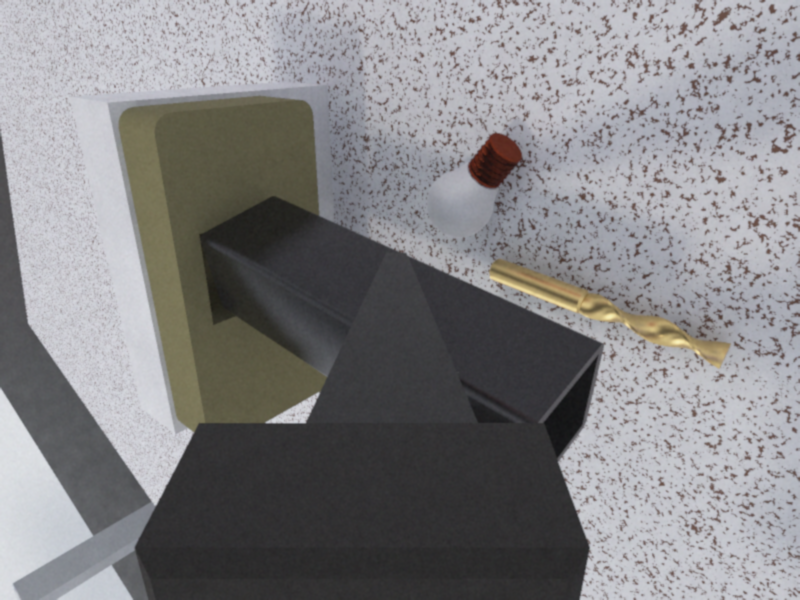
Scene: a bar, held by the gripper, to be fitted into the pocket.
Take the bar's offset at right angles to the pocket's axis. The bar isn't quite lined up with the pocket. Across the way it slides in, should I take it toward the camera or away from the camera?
away
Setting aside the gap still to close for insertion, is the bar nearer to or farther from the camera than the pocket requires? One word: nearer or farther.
nearer
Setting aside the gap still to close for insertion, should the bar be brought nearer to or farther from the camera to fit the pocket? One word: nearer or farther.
farther
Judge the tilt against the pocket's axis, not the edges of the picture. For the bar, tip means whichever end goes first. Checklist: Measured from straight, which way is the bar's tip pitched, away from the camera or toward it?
The tip is pitched 4° toward the camera.
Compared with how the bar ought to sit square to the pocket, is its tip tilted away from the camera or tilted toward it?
Toward it
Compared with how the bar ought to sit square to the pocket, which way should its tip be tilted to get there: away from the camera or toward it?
Away from the camera
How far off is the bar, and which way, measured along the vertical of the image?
5 mm toward the top
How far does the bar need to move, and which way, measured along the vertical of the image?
5 mm toward the bottom
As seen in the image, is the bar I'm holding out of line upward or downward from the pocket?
upward
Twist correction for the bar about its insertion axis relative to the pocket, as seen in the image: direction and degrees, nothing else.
clockwise 14°
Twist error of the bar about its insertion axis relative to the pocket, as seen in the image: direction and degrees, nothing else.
counterclockwise 14°
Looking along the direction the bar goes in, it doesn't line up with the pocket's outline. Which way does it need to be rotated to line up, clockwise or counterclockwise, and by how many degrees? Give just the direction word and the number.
clockwise 14
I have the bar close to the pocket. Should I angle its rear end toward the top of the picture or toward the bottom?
Top
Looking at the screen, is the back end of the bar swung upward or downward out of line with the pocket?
downward
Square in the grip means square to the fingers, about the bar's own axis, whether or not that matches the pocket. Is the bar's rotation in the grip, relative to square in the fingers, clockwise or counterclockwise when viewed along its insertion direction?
Counterclockwise
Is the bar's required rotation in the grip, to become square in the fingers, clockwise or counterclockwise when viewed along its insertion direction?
Clockwise
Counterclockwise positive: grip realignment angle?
-14°
